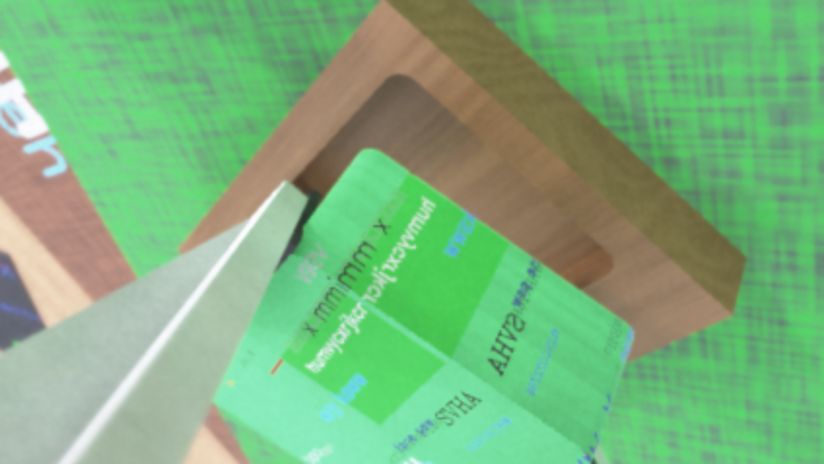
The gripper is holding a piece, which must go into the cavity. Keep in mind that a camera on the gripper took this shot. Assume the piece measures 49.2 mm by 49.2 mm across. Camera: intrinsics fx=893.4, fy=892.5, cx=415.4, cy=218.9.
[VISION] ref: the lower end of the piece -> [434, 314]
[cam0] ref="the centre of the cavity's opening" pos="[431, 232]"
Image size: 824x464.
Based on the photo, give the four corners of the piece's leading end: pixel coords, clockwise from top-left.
[366, 142], [642, 334], [486, 446], [270, 298]
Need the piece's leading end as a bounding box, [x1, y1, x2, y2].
[270, 142, 642, 446]
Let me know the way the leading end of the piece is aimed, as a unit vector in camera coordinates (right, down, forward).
[0.40, -0.63, 0.66]
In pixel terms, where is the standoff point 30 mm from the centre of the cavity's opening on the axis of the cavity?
[359, 349]
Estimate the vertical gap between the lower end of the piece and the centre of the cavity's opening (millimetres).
21 mm
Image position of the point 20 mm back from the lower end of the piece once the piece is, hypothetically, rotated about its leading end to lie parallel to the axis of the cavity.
[383, 406]
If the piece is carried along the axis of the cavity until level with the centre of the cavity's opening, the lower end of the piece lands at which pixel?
[478, 234]
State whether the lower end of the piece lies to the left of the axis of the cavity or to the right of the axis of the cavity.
Right
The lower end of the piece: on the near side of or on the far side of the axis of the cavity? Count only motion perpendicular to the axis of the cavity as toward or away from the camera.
Near side
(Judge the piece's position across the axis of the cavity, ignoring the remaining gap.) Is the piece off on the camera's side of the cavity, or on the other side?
the camera's side
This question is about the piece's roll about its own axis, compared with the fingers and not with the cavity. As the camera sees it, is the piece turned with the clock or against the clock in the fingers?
against
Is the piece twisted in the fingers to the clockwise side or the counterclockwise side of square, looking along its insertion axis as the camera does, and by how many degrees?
the counterclockwise side, 9 degrees
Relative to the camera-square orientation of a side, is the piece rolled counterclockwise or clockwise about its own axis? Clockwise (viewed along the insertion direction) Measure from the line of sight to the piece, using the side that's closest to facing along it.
Clockwise
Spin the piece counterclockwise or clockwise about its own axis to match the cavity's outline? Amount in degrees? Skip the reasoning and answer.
Clockwise, 9°
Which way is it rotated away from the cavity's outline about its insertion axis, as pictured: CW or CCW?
CCW
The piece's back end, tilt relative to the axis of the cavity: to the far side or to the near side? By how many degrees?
0°
